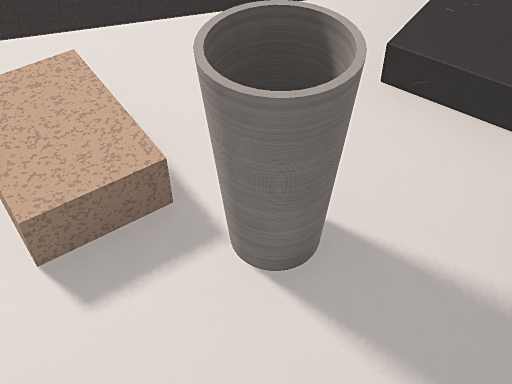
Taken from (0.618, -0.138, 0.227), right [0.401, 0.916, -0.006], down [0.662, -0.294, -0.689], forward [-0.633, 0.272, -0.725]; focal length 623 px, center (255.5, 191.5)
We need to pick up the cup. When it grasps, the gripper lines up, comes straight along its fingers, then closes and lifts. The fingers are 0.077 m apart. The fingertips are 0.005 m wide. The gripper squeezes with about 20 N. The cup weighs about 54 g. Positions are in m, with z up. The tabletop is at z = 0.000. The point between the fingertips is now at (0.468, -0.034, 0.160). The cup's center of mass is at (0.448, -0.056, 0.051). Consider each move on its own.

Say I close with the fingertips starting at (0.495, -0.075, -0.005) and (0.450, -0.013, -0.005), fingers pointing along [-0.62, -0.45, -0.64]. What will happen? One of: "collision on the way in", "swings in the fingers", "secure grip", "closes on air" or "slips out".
collision on the way in

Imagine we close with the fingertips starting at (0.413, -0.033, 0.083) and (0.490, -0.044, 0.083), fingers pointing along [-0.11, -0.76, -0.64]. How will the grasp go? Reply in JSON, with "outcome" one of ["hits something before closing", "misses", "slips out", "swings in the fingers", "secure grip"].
{"outcome": "slips out"}

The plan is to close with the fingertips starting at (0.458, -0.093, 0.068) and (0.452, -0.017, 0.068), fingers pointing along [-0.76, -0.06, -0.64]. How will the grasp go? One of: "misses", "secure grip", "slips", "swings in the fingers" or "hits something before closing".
secure grip

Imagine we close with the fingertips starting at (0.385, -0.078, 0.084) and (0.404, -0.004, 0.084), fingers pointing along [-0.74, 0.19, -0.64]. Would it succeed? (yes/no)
no

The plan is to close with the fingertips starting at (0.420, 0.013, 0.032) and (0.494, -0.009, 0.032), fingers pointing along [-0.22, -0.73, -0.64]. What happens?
The fingers miss it, and close on air.

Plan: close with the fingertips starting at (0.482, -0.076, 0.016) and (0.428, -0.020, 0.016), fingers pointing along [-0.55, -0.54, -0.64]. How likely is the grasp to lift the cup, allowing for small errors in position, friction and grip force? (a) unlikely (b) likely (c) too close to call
c

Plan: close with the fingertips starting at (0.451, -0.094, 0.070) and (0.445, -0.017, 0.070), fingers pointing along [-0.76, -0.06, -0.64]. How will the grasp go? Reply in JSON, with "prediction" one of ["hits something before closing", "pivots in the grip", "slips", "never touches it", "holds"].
{"prediction": "holds"}
